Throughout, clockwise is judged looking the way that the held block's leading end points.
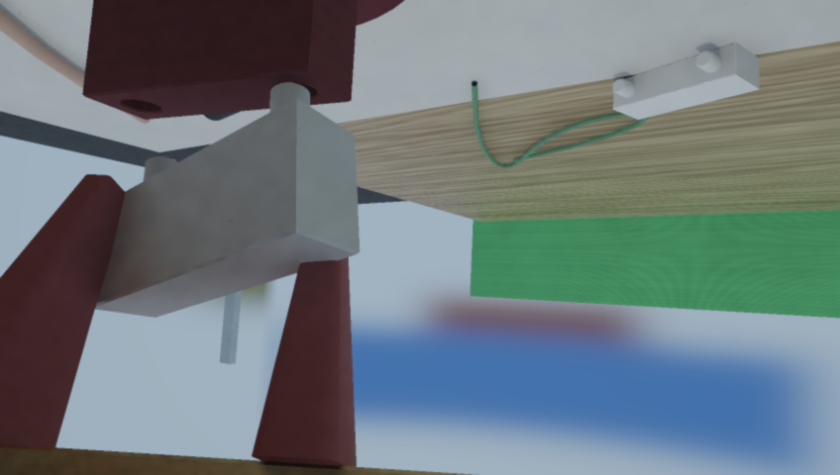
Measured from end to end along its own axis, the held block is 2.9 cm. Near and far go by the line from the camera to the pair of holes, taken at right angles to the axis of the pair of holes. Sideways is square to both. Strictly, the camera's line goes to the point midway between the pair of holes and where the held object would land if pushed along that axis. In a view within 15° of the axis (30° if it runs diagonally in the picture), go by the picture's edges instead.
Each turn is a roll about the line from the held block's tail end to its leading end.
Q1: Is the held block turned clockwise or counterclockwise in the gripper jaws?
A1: Counterclockwise
